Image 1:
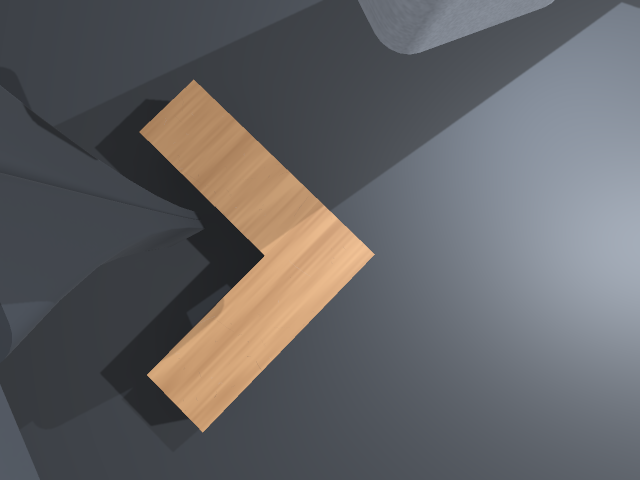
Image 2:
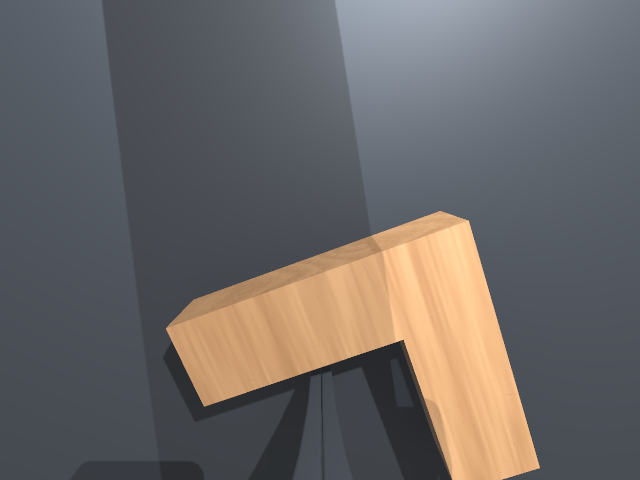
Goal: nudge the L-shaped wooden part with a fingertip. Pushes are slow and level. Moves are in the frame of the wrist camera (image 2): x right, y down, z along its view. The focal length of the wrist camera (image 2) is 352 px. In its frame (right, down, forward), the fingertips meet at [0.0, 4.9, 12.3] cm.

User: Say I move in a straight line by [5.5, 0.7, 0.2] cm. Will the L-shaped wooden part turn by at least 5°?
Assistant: Yes.
